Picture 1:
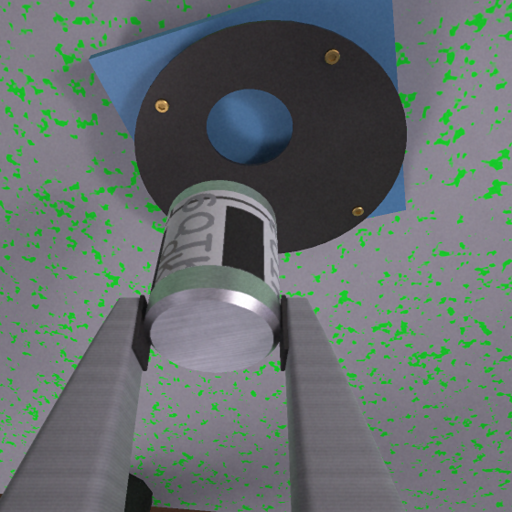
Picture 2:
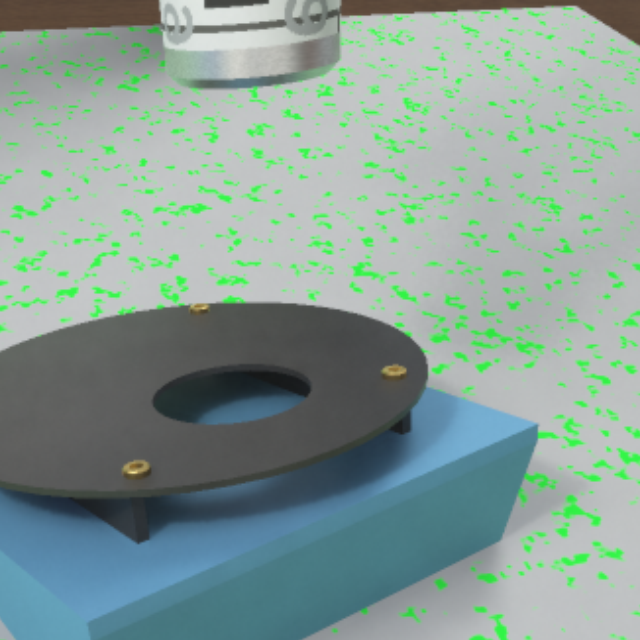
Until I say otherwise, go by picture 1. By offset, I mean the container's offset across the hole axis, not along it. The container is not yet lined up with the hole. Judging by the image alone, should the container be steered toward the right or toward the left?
Toward the right

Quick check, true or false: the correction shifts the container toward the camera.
False

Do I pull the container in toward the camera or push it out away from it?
Push it out away from the camera, 7.6 mm.

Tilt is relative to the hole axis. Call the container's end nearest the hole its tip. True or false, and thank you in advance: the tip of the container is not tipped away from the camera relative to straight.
False

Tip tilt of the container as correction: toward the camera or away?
As correction, the tip should be tilted 2° toward the camera.

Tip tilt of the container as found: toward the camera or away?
As found, the tip is tilted 2° away from the camera.
